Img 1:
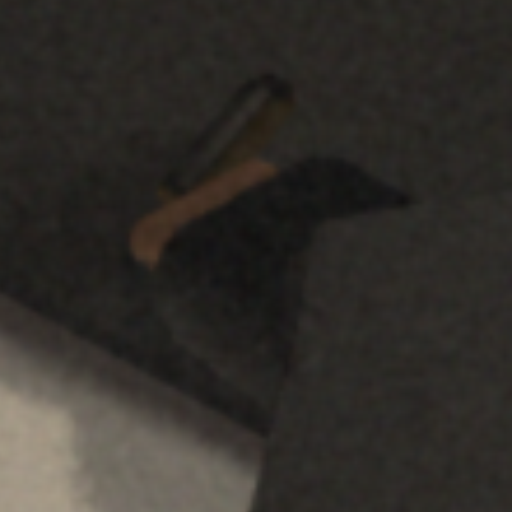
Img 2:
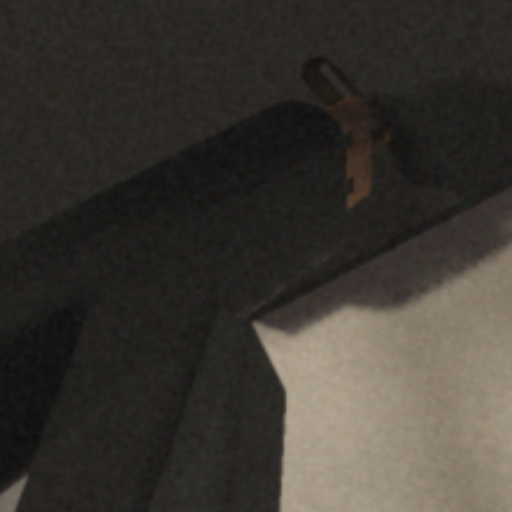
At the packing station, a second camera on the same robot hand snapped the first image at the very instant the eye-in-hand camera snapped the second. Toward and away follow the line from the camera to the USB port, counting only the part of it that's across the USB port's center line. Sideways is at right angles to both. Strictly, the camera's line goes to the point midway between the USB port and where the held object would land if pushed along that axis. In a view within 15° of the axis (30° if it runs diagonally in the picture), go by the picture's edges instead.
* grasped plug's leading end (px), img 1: (201, 210)
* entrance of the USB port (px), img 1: (227, 146)
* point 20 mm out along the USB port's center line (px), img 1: (339, 372)
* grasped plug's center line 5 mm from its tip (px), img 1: (244, 238)
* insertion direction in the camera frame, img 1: [-0.28, -0.56, 0.78]
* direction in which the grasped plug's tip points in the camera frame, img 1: [-0.45, -0.31, 0.83]
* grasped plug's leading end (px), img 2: (358, 146)
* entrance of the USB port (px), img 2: (346, 103)
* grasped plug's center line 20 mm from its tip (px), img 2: (194, 246)
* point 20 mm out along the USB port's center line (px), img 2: (239, 266)
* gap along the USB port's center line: 2.3 mm
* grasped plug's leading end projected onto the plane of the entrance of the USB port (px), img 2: (368, 130)
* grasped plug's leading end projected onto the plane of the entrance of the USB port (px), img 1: (190, 186)
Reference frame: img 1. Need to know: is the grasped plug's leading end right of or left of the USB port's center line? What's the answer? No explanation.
left
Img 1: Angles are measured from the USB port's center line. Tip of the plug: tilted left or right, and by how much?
Left by 15°
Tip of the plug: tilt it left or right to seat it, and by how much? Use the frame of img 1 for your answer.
Right by 15°
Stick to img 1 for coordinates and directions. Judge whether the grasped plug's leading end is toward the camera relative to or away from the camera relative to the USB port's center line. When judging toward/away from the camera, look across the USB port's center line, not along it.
away
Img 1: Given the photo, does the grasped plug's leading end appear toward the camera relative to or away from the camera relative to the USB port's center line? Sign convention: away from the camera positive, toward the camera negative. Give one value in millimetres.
1.2
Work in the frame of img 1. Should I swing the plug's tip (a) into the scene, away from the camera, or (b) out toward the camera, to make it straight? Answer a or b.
b
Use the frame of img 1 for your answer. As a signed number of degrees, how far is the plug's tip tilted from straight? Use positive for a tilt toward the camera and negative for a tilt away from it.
-9°
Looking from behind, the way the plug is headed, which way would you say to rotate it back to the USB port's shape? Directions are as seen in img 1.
Counterclockwise.
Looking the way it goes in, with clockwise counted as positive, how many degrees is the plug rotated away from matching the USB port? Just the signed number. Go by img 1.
+33
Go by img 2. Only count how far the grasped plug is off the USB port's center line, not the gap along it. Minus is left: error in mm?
2.5 mm
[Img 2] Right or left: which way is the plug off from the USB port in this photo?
It's off to the right.
